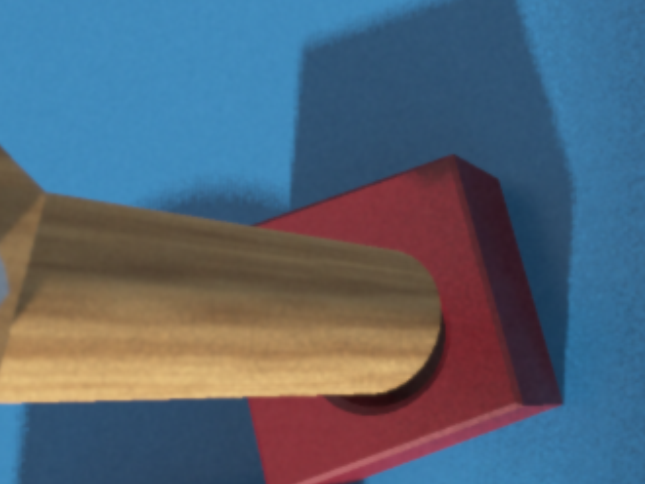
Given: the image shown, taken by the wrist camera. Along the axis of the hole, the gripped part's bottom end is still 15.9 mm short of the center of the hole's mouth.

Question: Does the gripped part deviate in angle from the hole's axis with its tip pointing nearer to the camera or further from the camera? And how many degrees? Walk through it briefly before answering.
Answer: Tip at [387, 321]
30 mm back along its center line: [198, 307]
If it were straight, that would be at [258, 302]
The difference has a component of 61.7 px further from the camera
At about 10.36 px/mm, that's 61.7 / 10.36 = 6.0 mm
Its tail end leans asin(6.0 / 30) = 12° that way, so its tip points nearer to the camera
So: nearer, 12°
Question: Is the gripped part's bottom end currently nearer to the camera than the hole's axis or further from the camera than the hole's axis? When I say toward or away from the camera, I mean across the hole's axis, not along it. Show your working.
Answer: Tip at [387, 321], hole at [377, 339]
Gap along the axis ≈ 15.9 mm
Pushed straight in, it lands at [436, 327]
Its miss has a component of 55.3 px nearer to the camera
Scale that way ≈ 7.47 px/mm
Offset = 55.3 / 7.47 = 7.4 mm
So: nearer
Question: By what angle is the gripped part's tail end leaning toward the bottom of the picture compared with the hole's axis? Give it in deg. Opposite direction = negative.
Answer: 2
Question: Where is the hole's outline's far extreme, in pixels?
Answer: [313, 331]
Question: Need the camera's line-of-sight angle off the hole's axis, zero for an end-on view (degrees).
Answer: 23°
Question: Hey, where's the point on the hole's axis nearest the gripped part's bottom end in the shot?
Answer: [322, 333]
